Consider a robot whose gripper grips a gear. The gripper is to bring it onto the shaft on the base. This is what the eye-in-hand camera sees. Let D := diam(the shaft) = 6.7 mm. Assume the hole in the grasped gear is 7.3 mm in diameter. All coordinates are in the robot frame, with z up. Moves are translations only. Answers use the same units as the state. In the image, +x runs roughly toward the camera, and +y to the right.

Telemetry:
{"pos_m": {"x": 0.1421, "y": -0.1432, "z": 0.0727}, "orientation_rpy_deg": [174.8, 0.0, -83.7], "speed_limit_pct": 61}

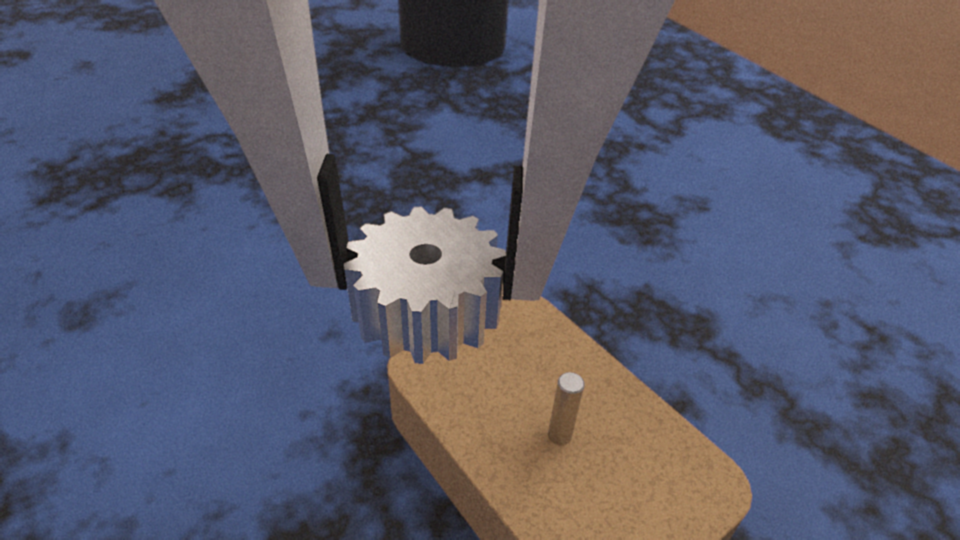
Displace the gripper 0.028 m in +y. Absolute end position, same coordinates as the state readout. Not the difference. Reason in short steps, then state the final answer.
Now at {"x": 0.1421, "y": -0.1432, "z": 0.0727}
Move by {"x": 0.0000, "y": 0.0280, "z": 0.0000}
x: 0.1421 + 0.0000 = 0.1421
y: -0.1432 + 0.0280 = -0.1152
z: 0.0727 + 0.0000 = 0.0727
So: {"x": 0.1421, "y": -0.1152, "z": 0.0727}

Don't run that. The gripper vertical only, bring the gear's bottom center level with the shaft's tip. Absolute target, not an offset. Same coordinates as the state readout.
{"x": 0.1421, "y": -0.1432, "z": 0.0537}

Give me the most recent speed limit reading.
61%
